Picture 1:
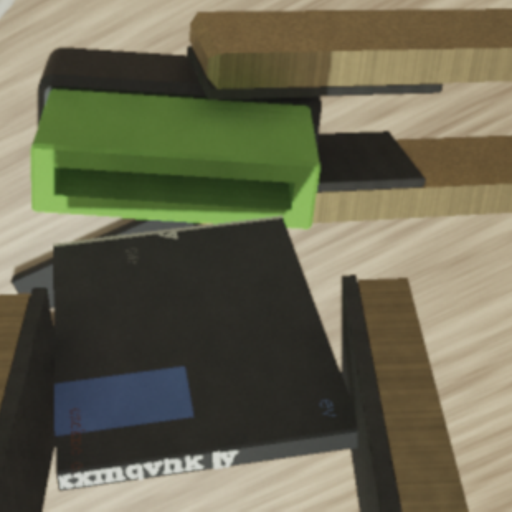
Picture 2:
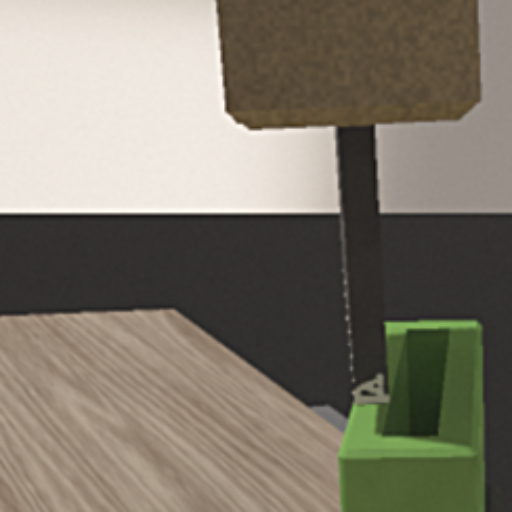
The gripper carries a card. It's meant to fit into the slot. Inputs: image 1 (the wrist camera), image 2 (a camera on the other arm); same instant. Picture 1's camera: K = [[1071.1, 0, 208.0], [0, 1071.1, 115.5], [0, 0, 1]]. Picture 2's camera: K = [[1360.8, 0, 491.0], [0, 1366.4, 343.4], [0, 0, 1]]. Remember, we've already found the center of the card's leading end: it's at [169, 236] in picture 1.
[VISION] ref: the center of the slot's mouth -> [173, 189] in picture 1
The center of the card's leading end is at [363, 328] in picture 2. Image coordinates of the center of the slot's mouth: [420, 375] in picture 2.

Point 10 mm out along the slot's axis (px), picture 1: [169, 240]
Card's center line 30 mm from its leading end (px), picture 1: [208, 442]
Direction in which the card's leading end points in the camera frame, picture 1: [-0.14, -0.45, 0.88]
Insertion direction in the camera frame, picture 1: [0.01, -0.44, 0.90]
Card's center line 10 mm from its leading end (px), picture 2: [355, 188]
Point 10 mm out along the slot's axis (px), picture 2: [415, 233]
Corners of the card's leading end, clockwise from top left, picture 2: [343, 268], [370, 266], [389, 404], [355, 407]
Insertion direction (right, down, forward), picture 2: [0.02, 0.96, 0.27]
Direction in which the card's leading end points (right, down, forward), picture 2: [0.02, 0.91, 0.41]
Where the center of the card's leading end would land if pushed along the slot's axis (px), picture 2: [365, 375]
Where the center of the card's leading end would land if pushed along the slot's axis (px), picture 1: [170, 219]

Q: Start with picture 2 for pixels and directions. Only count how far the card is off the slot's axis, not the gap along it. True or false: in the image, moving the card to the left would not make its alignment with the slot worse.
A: False

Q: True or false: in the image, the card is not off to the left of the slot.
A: False

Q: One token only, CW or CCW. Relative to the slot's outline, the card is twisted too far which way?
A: CCW

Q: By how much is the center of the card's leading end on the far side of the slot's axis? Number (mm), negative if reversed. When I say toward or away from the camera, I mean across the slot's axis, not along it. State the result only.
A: 0

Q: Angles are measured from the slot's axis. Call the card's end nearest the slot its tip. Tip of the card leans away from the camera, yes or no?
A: Yes

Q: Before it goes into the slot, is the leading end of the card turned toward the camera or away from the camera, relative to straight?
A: away

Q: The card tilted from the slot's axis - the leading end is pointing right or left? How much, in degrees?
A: Right, 1 degree
